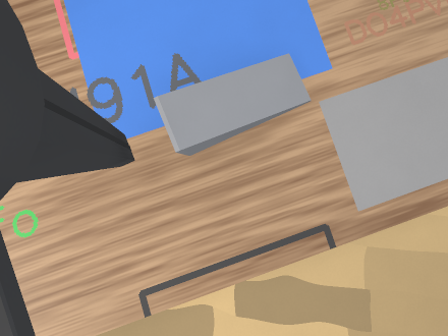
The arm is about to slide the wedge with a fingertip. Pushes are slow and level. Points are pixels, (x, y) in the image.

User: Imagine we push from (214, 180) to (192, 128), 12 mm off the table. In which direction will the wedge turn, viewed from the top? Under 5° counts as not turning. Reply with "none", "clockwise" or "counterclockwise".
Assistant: clockwise

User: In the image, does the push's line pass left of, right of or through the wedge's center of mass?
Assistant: Left of it

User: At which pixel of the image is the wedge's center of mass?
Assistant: (221, 108)
